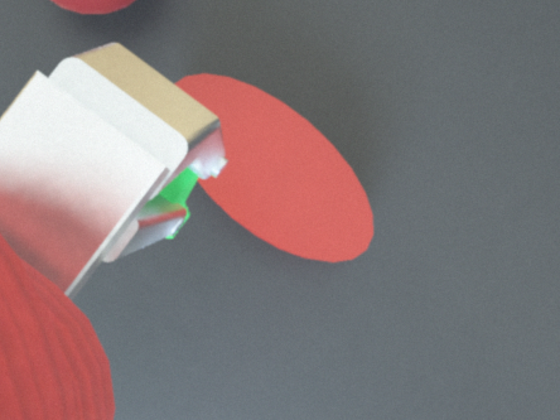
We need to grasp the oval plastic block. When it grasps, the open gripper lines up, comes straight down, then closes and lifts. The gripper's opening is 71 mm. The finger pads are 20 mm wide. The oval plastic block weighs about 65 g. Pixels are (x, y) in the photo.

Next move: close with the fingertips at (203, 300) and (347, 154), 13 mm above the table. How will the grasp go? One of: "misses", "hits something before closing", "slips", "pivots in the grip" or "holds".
holds
